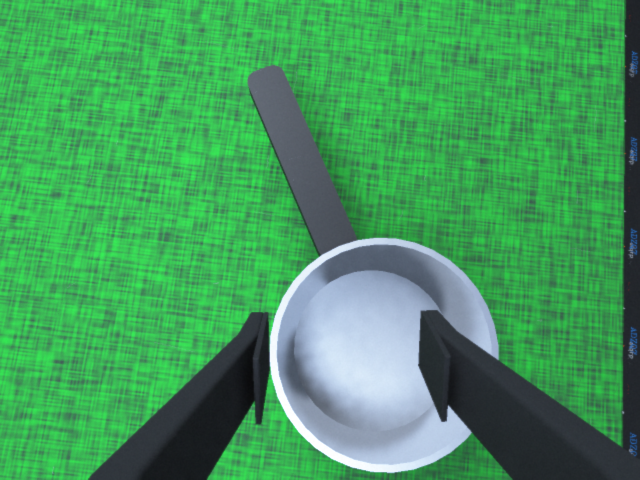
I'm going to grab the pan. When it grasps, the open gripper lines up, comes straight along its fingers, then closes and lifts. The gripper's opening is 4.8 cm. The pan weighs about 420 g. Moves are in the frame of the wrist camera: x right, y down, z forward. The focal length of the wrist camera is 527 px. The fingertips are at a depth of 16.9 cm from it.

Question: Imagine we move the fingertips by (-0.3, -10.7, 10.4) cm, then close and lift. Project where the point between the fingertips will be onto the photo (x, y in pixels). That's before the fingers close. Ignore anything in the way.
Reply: (328, 94)

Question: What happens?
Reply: The fingers miss it, and close on air.
